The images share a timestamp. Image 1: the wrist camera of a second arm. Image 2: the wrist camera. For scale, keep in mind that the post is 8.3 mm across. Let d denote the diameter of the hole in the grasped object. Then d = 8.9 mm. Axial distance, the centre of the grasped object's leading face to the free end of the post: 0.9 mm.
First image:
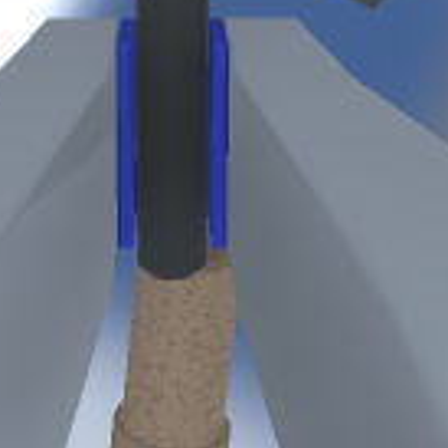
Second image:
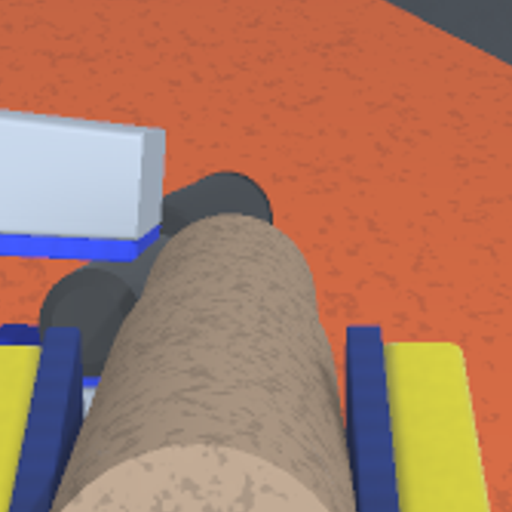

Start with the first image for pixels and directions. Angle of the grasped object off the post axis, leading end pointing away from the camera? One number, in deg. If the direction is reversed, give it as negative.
-4

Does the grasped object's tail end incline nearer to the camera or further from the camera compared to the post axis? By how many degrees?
4° further
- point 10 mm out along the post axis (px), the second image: (63, 343)
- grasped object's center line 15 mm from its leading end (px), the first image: (179, 357)
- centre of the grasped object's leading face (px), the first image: (192, 248)
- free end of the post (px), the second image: (87, 325)
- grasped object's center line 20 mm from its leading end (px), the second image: (223, 370)

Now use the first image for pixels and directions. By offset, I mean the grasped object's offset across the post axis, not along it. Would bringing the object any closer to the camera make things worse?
No
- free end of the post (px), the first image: (172, 272)
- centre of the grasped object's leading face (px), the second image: (230, 301)
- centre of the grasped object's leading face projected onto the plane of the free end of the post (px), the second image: (231, 299)

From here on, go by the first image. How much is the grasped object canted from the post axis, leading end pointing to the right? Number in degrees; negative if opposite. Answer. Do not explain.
6
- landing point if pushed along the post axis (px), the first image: (192, 241)

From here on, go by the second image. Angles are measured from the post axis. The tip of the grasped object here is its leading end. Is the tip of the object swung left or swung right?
It's swung left.

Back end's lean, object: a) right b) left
a
